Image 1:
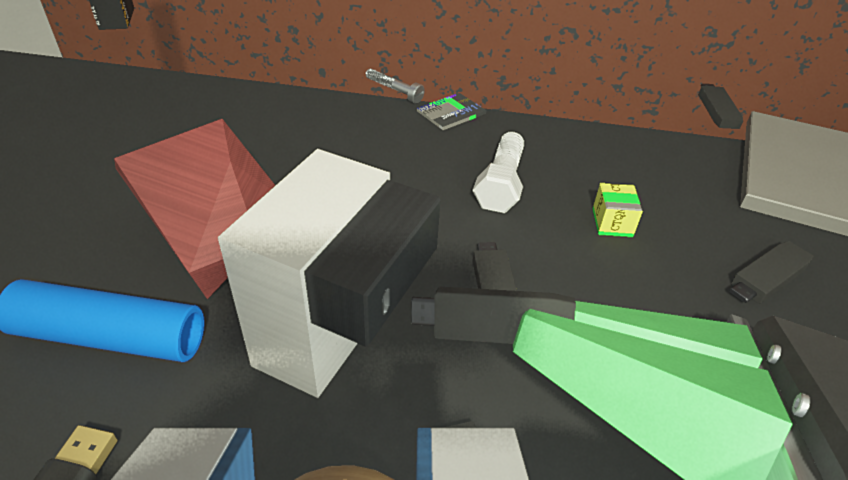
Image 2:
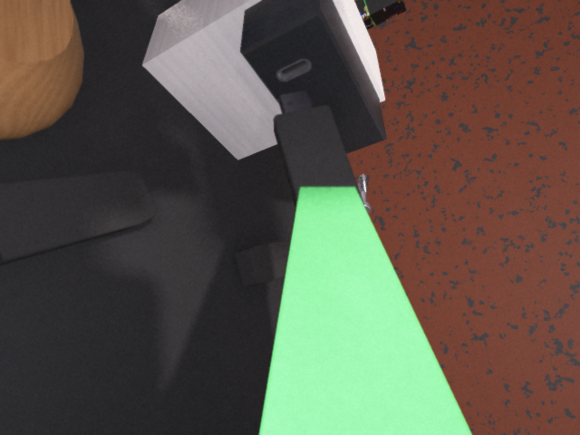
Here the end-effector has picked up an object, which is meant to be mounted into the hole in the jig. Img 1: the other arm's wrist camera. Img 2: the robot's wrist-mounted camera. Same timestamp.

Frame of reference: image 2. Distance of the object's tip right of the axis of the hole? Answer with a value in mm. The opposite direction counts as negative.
0

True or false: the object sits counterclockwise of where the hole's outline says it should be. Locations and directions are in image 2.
False.

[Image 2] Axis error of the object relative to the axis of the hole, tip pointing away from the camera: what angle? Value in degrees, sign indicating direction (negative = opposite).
-12

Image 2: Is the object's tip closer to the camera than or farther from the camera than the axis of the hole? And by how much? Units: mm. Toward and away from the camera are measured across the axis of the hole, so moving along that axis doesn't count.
1 mm farther

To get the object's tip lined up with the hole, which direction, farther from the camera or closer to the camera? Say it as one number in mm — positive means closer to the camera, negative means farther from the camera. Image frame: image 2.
1

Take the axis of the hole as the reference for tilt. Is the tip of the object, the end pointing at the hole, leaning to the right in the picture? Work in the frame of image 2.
No

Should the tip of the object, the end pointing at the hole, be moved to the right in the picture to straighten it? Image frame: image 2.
Yes
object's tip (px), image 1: (412, 310)
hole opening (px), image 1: (386, 301)
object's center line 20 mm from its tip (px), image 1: (481, 315)
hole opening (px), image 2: (293, 70)
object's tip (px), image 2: (293, 95)
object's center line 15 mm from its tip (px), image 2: (309, 145)
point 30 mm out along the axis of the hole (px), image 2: (294, 157)
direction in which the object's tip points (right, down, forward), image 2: [-0.25, -0.90, 0.36]
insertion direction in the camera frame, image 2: [0.00, -0.84, 0.55]
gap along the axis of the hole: 8 mm
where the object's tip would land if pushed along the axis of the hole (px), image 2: (293, 74)
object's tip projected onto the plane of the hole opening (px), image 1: (387, 300)
